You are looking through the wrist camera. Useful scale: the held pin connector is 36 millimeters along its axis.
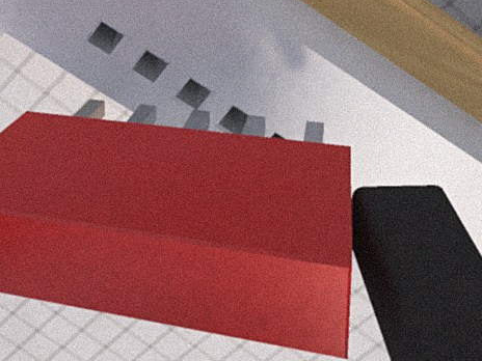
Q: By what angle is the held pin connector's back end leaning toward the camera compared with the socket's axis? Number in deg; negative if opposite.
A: 9
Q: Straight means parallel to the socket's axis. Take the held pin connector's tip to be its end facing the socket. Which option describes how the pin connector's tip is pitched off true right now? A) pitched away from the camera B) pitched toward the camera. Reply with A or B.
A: A
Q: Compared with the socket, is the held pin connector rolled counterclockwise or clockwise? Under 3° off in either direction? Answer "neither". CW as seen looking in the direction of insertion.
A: counterclockwise
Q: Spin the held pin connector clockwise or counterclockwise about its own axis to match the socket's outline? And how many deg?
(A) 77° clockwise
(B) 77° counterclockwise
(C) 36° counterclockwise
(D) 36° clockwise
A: D
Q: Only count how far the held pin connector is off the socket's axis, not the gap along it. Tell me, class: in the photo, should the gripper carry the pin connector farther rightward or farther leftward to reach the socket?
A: It should carry it farther leftward.
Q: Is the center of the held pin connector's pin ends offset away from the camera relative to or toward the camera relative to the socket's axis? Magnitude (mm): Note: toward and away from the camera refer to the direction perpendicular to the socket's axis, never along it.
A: 0.5 mm away
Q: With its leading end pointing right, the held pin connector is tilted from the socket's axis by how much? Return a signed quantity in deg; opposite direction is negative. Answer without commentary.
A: 12
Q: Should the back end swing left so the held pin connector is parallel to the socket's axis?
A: no
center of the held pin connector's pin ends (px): [201, 118]
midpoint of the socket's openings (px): [193, 95]
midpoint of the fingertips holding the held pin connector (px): [145, 217]
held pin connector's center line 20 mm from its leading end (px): [164, 186]
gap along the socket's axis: 5.3 mm
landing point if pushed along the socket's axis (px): [201, 98]
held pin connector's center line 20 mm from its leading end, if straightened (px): [200, 213]
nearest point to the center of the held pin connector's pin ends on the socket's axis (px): [192, 114]
